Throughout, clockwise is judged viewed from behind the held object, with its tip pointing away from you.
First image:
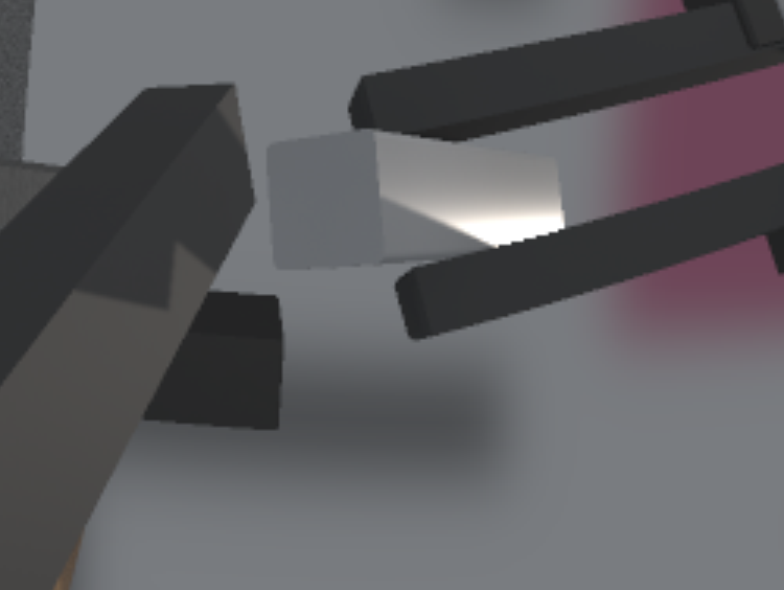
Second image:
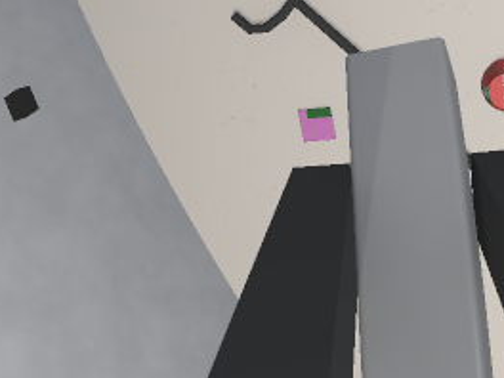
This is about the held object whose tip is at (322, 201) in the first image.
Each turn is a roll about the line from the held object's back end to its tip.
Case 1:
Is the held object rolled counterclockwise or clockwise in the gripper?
Counterclockwise
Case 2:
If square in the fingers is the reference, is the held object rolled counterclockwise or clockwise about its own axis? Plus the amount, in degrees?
11° counterclockwise
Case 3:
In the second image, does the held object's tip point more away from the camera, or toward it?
Away
